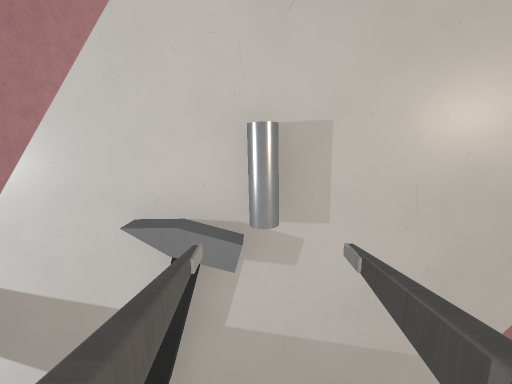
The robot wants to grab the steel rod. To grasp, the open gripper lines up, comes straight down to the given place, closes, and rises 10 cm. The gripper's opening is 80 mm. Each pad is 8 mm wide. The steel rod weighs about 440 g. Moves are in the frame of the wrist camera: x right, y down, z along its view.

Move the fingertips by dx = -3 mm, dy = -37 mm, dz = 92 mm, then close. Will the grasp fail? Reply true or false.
false

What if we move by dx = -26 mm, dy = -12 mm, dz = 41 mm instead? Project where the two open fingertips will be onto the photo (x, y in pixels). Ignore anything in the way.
(179, 220) and (288, 219)

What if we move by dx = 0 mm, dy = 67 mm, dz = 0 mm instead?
(202, 368) and (343, 367)

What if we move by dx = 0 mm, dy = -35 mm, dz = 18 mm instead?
(208, 189) and (333, 188)

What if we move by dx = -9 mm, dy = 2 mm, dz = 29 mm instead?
(198, 242) and (315, 241)

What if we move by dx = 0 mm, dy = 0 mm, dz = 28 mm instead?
(211, 240) and (328, 239)

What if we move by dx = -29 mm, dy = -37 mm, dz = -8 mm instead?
(145, 183) and (295, 182)

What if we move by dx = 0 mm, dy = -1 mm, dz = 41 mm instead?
(214, 235) and (323, 234)

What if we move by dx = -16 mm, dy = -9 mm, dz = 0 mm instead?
(174, 233) and (316, 232)
